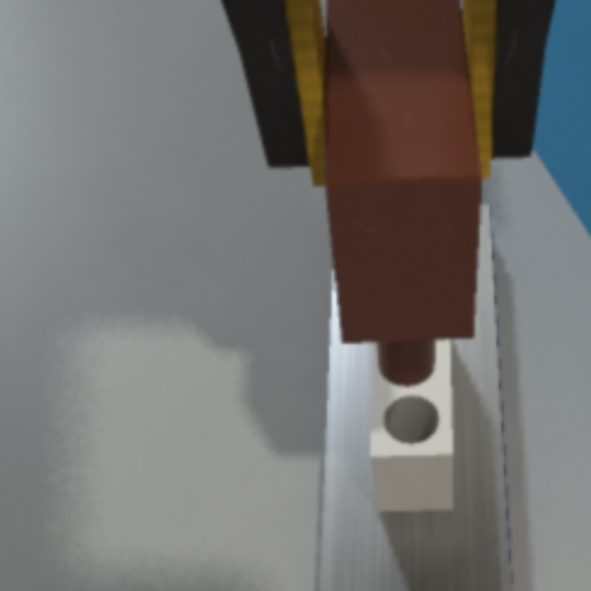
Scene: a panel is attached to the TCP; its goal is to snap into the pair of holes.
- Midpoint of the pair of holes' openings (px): (411, 356)
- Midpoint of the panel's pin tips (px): (403, 297)
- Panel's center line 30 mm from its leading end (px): (398, 113)
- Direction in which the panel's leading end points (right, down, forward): [-0.06, 0.61, 0.79]
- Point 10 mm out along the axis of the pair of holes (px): (408, 317)
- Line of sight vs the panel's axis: 39.3°
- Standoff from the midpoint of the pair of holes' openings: 24.4 mm
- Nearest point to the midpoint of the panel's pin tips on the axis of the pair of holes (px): (405, 253)
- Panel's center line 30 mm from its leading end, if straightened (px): (392, 125)
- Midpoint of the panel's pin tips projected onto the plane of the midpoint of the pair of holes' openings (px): (409, 397)

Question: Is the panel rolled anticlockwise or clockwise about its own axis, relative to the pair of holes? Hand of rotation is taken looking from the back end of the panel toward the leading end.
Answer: Anticlockwise

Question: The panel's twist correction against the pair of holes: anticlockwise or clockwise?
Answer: The twist correction is clockwise.

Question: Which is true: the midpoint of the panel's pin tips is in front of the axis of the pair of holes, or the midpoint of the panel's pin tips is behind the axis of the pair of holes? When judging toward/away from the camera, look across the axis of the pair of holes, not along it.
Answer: In front

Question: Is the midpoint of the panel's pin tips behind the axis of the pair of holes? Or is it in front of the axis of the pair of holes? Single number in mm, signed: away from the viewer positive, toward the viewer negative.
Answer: -7.0

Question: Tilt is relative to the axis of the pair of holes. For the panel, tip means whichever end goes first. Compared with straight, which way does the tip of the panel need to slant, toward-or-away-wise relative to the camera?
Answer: Away from the camera
